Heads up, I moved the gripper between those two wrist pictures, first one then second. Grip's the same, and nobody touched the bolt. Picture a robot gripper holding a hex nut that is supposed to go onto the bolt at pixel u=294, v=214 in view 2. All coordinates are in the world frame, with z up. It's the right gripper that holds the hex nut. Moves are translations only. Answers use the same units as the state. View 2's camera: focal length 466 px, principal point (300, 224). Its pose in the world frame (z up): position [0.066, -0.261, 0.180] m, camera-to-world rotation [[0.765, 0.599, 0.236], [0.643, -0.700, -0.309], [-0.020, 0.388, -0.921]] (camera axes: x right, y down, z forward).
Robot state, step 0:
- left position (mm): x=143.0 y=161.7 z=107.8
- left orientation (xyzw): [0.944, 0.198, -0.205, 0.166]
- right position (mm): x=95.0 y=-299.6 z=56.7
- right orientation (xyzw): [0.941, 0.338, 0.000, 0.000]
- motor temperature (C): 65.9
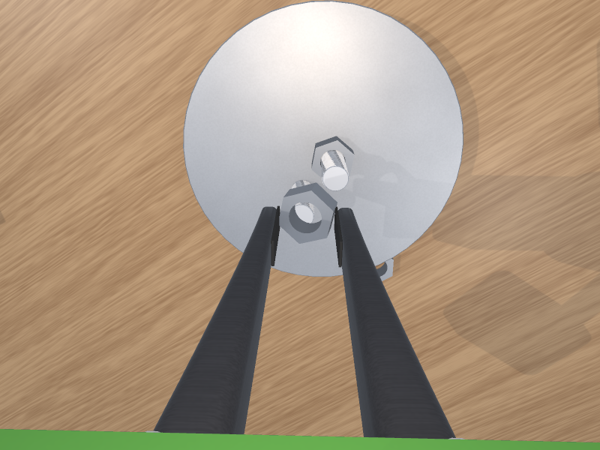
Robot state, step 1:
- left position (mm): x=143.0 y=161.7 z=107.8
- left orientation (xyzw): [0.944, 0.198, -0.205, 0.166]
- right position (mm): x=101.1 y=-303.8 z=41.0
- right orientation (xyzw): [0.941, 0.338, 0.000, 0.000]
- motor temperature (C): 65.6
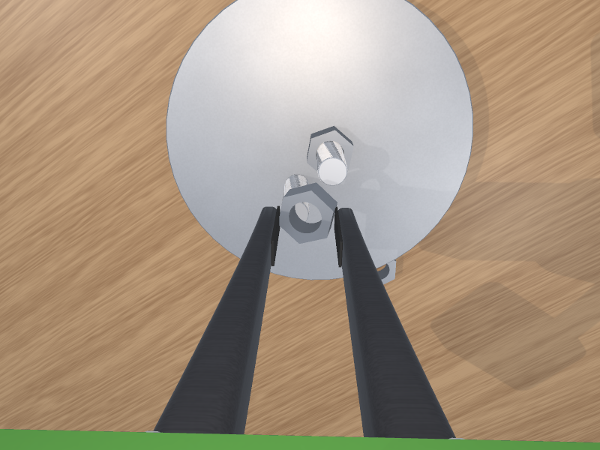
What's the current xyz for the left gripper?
x=143.0 y=161.7 z=107.8

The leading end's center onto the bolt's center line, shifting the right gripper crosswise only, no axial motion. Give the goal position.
x=99.6 y=-310.4 z=41.0

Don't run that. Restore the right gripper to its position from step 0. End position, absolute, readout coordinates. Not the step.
x=95.0 y=-299.6 z=56.7
